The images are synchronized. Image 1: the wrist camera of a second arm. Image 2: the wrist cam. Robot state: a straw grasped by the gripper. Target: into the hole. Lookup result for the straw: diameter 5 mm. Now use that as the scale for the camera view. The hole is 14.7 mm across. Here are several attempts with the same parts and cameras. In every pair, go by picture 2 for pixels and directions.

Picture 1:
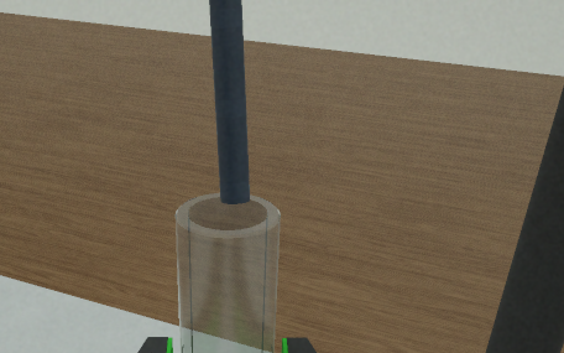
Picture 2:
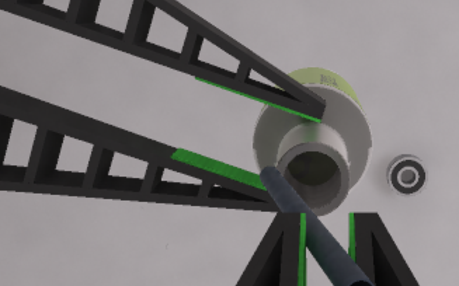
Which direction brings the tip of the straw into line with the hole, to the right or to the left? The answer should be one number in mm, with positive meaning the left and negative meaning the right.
-10.4

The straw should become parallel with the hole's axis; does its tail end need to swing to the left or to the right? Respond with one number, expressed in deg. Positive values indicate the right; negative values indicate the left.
-10.8

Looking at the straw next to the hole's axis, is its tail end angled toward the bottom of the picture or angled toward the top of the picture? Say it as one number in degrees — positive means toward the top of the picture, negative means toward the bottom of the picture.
-0.2

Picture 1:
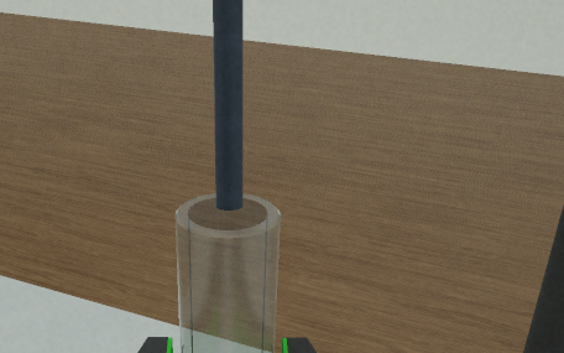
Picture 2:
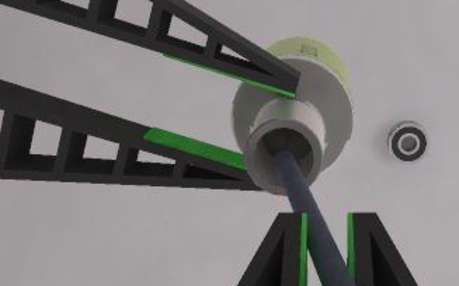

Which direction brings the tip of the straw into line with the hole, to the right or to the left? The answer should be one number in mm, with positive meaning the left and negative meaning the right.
0.2

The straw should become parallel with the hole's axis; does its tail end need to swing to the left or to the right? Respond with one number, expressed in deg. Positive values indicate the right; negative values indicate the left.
-8.4

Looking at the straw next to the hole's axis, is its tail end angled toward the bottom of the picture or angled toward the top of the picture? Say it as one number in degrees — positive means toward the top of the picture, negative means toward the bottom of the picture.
-1.8

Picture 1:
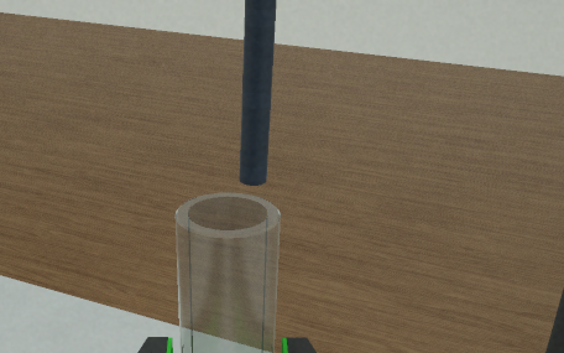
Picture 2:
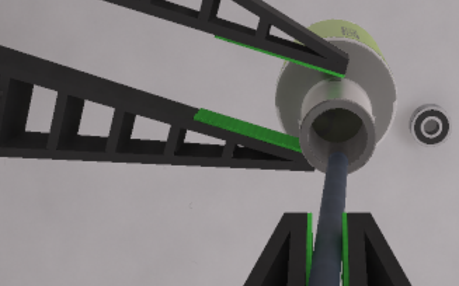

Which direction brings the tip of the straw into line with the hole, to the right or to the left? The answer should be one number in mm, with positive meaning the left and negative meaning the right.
0.0

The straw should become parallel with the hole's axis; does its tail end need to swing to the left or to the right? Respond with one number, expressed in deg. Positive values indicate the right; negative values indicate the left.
2.1

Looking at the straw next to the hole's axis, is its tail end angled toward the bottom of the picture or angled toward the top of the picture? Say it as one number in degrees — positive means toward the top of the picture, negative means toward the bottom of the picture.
-0.4

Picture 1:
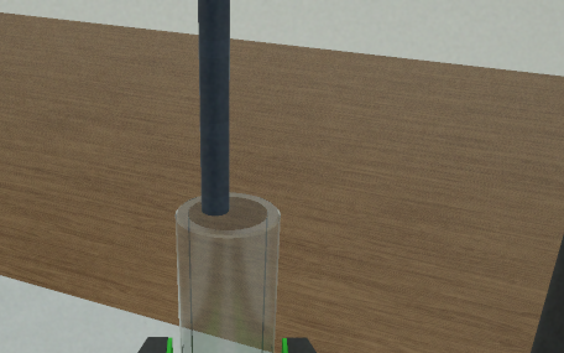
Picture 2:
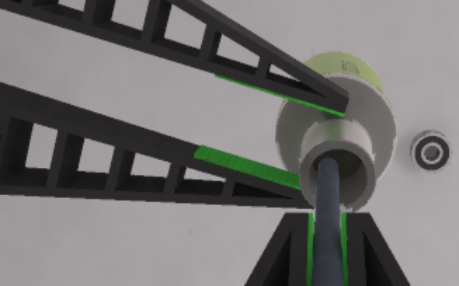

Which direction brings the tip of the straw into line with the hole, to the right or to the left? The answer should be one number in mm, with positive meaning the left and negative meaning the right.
-2.4

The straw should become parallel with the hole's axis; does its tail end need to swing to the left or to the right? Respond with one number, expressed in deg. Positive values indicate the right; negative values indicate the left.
0.1

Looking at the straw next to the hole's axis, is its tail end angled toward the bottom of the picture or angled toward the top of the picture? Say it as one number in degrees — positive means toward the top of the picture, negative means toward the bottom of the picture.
0.1

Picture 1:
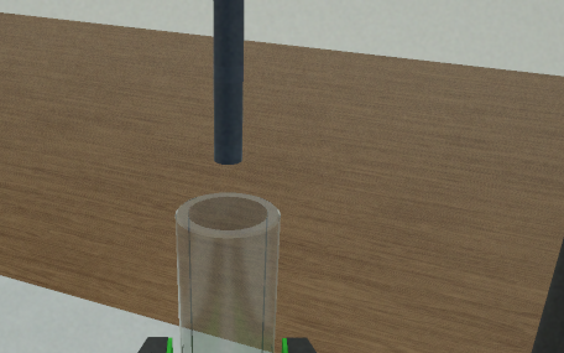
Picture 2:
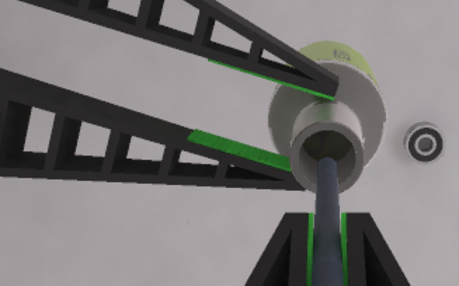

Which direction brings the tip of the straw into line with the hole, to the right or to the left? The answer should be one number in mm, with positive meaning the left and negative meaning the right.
0.0

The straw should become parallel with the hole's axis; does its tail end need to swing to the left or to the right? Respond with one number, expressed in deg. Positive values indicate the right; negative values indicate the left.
0.0

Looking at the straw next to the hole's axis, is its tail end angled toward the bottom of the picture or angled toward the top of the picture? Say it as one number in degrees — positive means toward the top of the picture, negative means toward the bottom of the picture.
0.0
